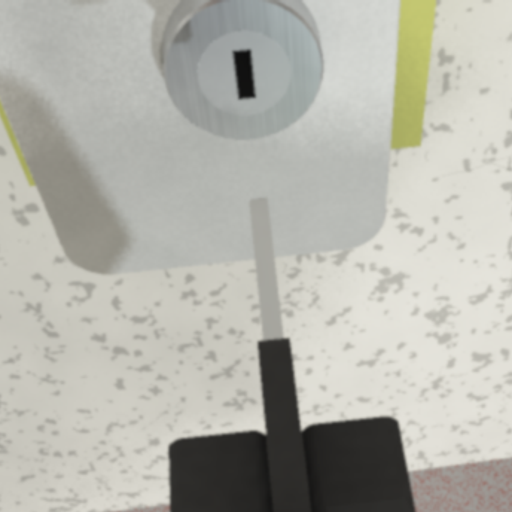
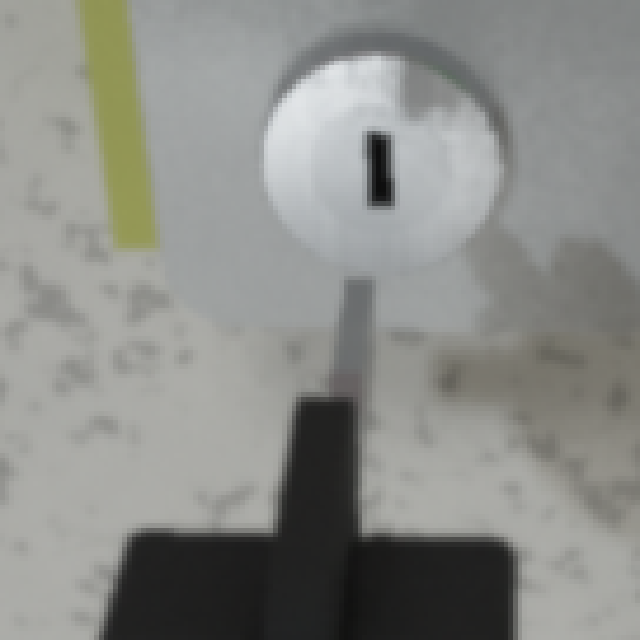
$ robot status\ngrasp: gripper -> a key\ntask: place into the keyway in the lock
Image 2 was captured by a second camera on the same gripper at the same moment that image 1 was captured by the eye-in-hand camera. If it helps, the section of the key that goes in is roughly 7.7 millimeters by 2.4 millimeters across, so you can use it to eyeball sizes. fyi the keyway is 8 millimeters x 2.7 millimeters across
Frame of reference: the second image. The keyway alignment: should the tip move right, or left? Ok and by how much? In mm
0 mm
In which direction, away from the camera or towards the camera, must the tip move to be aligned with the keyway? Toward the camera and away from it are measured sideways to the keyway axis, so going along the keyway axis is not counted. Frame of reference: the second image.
Away
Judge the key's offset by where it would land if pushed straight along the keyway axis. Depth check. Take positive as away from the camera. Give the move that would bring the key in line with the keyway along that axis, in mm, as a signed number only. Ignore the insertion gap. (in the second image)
+1
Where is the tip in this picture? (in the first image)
[258, 204]
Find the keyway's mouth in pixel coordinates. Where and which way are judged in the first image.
[244, 74]
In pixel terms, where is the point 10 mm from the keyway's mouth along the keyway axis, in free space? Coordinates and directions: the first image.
[249, 120]
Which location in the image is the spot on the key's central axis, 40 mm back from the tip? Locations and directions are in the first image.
[287, 467]
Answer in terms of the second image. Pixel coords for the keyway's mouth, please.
[380, 170]
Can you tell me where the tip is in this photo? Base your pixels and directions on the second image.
[362, 291]
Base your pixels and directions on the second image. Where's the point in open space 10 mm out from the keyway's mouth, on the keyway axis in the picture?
[374, 220]
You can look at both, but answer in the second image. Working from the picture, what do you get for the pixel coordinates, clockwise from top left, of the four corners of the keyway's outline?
[365, 131], [393, 131], [394, 207], [367, 207]
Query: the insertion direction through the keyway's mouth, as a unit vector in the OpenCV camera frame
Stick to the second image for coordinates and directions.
[0.04, -0.64, 0.77]
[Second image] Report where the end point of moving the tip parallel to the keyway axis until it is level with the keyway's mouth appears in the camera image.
[379, 156]
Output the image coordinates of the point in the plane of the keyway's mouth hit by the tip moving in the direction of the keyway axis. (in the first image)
[245, 83]
